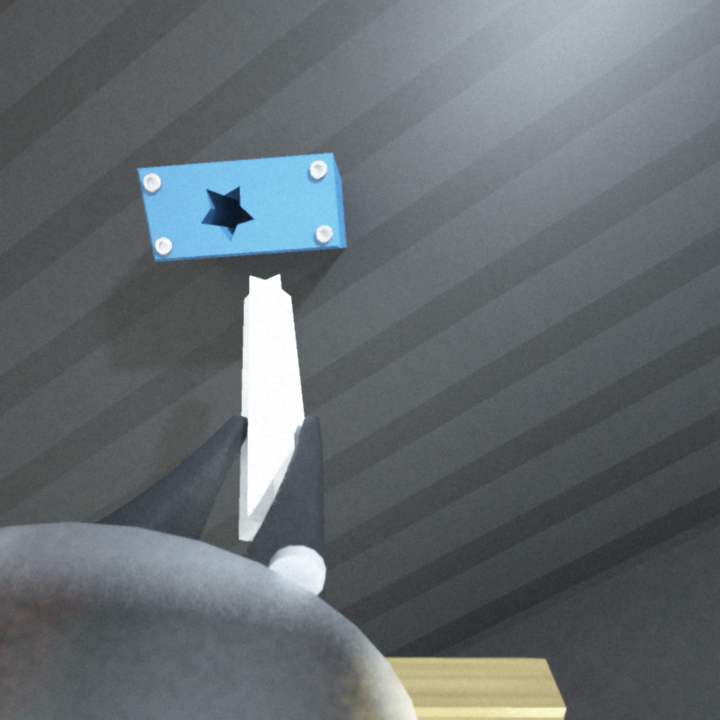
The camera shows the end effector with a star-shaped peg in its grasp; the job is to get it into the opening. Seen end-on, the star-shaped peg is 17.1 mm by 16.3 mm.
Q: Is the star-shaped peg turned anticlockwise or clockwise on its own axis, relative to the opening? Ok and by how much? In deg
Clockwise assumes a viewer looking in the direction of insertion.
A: Clockwise, 4°
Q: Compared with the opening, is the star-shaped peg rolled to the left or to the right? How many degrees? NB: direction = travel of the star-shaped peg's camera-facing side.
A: Right, 4°
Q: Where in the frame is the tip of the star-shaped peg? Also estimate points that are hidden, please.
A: [266, 290]
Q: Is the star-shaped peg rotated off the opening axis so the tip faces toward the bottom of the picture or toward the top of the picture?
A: Up
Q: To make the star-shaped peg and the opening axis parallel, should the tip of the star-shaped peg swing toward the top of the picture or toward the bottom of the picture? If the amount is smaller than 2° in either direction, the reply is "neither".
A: Down
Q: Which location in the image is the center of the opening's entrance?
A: [226, 212]
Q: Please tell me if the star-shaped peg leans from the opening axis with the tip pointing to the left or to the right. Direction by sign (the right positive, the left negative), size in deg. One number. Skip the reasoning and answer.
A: -11
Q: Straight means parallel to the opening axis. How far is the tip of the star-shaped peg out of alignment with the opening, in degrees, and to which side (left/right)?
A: 11 degrees, left
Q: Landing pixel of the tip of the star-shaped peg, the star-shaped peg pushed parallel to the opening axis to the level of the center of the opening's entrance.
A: [270, 288]
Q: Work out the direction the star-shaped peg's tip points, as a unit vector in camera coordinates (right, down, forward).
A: [-0.18, -0.68, 0.71]
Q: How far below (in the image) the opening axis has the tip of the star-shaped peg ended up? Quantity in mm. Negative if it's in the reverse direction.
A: +28
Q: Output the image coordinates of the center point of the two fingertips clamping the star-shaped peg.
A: [276, 425]
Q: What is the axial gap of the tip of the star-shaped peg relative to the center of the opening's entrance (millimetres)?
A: 6 mm
